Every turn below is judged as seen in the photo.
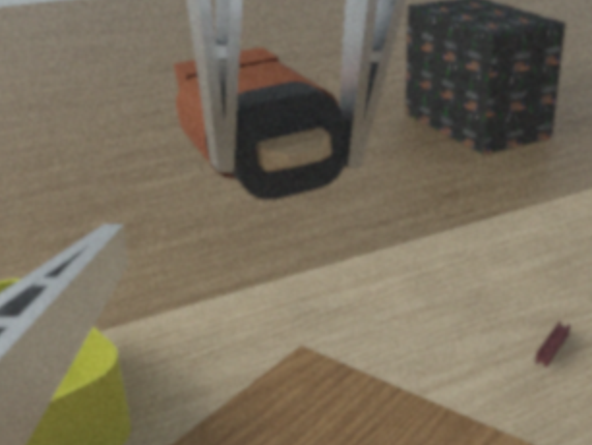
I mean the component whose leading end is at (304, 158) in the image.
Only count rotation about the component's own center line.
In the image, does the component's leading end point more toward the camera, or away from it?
Toward
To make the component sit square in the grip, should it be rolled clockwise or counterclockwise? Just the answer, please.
Clockwise
